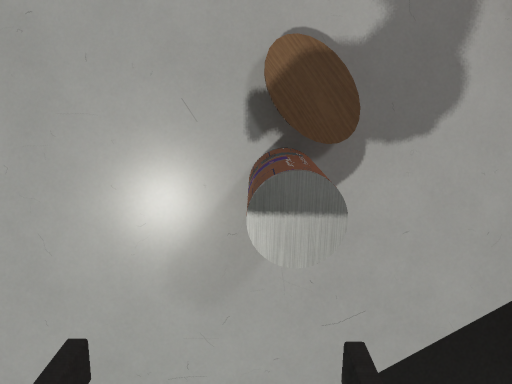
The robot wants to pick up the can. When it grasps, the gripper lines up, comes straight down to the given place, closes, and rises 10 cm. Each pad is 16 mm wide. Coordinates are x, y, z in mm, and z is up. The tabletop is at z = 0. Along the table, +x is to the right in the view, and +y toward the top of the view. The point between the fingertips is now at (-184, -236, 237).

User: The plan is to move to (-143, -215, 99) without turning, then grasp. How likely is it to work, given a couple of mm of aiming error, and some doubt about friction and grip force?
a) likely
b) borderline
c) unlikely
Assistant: a

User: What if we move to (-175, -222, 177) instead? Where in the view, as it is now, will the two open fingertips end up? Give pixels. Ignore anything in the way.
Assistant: (150, 263) and (337, 265)

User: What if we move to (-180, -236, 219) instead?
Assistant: (116, 333) and (343, 335)

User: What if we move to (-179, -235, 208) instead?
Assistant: (125, 318) and (339, 321)

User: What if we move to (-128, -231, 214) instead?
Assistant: (238, 315) and (460, 318)

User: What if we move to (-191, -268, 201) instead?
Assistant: (109, 372) and (308, 374)

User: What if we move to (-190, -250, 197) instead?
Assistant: (112, 333) and (311, 336)

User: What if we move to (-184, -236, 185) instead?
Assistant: (130, 295) and (320, 298)
